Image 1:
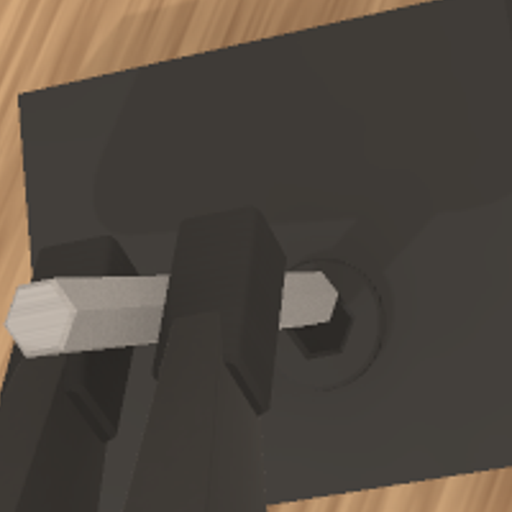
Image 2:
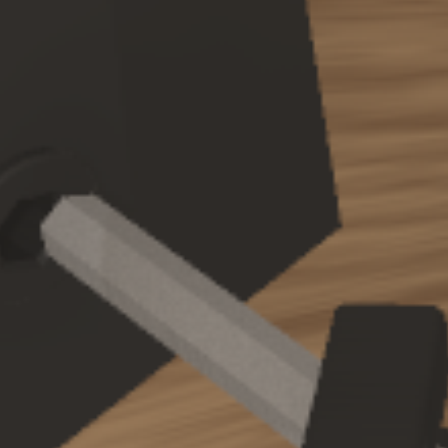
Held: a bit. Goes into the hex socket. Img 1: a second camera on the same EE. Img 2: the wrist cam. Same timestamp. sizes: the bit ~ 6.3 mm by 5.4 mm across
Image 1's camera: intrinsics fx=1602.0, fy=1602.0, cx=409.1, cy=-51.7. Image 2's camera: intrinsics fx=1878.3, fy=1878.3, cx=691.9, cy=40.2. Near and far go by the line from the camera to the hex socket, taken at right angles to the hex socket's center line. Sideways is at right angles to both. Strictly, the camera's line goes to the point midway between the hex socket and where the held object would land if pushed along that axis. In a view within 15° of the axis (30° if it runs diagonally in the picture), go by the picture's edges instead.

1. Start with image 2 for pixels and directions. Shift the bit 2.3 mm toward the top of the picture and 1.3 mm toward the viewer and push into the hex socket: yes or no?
No. That move goes the wrong way. Swing the bit's rear end 3° toward the top of the picture and 4° away from the viewer, pivoting on its tip. Move the bit 2.3 mm toward the bottom of the picture and 1.3 mm toward the viewer. Then push it straight in.
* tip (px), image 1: x=313, y=298
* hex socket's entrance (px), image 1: x=319, y=323
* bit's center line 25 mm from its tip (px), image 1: x=225, y=304
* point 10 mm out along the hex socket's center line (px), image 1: x=289, y=319
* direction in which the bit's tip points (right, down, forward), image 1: [0.28, 0.18, 0.94]
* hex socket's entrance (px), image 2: x=32, y=231
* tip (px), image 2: x=68, y=222
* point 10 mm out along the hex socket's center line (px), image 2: x=109, y=282
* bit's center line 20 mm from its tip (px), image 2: x=212, y=330
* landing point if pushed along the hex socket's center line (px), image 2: x=57, y=215
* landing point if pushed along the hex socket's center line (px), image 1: x=317, y=299
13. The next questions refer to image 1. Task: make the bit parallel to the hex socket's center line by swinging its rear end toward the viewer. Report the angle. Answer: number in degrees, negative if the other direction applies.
0
